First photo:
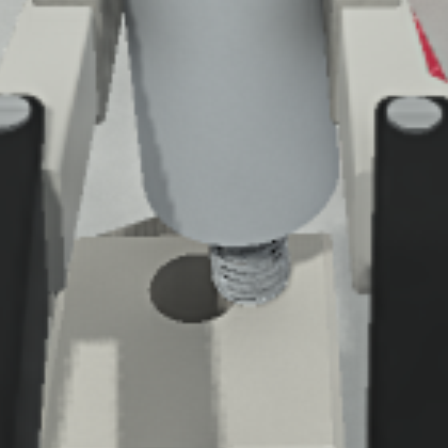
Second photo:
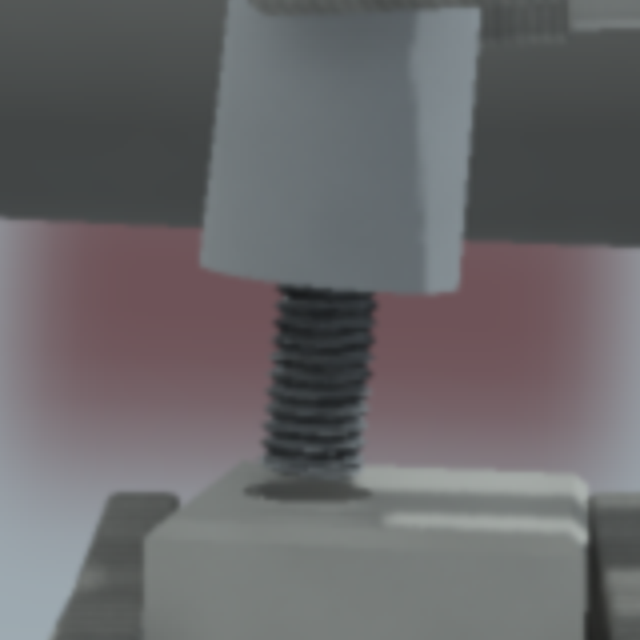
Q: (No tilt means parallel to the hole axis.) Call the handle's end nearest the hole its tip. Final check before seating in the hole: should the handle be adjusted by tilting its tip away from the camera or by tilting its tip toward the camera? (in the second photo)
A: It should be adjusted by tilting its tip 3° toward the camera.

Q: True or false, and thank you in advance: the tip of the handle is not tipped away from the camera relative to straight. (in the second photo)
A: False

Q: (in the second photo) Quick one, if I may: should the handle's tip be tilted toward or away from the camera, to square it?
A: Toward

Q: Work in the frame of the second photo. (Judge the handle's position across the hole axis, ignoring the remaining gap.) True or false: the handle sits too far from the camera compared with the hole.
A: True

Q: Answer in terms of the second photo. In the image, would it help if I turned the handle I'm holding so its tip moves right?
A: Yes

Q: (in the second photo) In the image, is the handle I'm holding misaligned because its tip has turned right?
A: No
